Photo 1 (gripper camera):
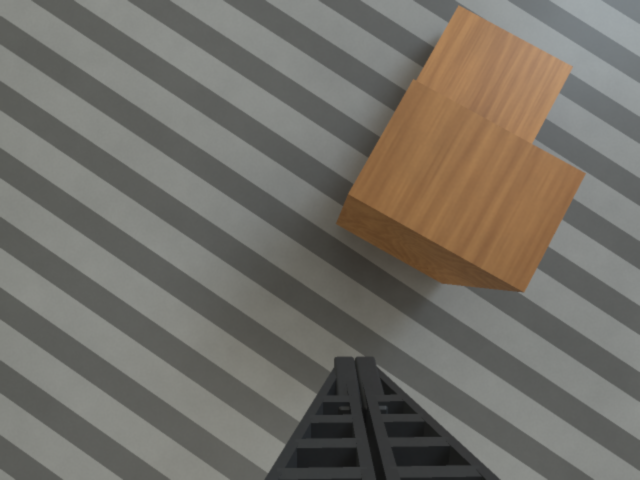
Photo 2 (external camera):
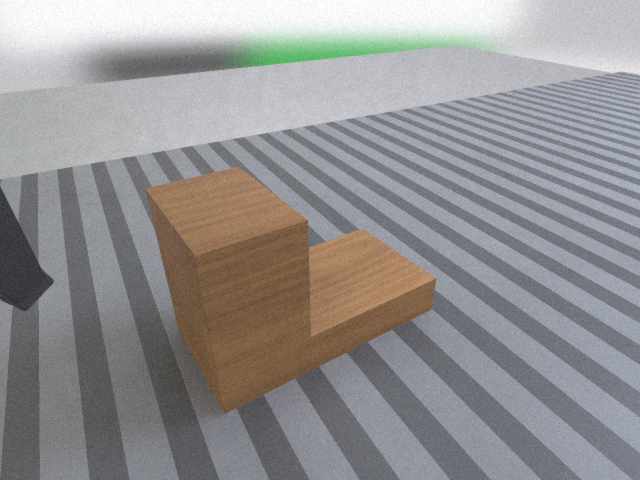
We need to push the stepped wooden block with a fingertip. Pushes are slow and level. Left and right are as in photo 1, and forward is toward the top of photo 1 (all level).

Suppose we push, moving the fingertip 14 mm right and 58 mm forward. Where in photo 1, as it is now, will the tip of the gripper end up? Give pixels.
[403, 164]

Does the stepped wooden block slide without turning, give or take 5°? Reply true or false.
false

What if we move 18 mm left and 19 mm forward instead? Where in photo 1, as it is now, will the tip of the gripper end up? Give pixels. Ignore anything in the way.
[290, 300]

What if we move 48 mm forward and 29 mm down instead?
[345, 214]

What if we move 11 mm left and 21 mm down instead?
[313, 355]

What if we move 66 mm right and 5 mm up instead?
[607, 376]

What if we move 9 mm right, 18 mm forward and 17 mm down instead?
[377, 302]

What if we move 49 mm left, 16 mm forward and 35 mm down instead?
[209, 303]
